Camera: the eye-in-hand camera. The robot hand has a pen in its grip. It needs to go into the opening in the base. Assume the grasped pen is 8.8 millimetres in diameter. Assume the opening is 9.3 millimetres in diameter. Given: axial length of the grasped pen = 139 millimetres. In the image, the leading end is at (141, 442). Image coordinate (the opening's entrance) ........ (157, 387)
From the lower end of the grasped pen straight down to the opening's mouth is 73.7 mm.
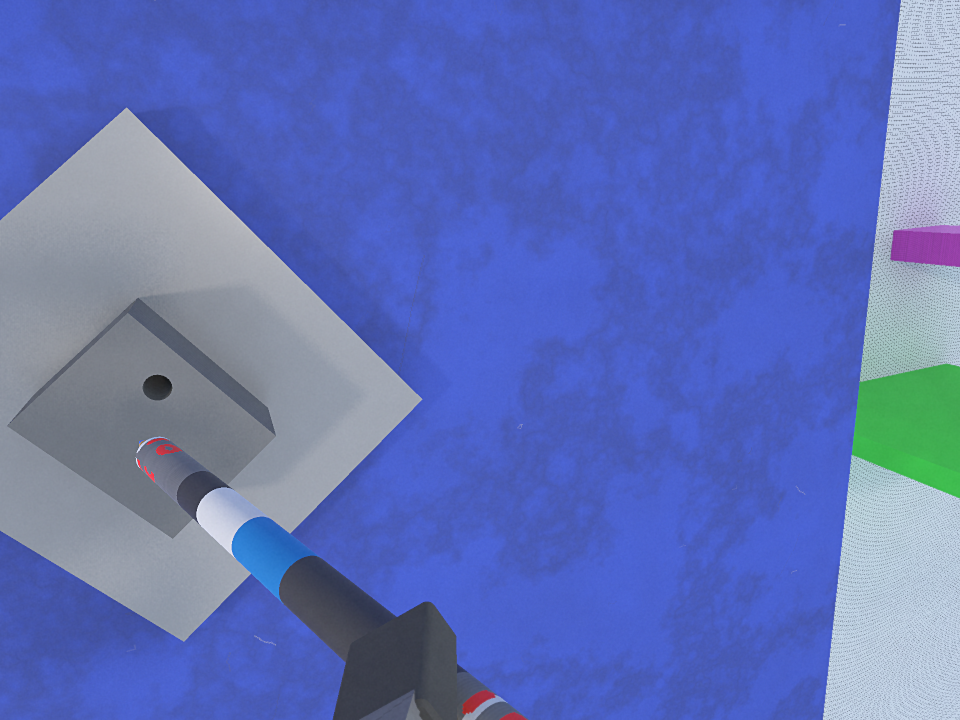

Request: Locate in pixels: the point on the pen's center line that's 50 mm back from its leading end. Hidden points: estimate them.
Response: (226, 515)

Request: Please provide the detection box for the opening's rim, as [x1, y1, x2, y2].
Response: [142, 374, 172, 400]

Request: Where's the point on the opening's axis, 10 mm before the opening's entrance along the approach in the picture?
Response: (155, 395)

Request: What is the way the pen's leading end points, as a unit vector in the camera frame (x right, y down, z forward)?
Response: [-0.69, -0.20, 0.70]

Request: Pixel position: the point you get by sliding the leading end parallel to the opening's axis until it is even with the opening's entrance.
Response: (159, 369)

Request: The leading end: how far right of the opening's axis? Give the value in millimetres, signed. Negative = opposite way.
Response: 1.4

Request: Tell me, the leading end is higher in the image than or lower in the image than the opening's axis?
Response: Higher

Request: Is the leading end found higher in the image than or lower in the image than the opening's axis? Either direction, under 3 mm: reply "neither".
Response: Higher
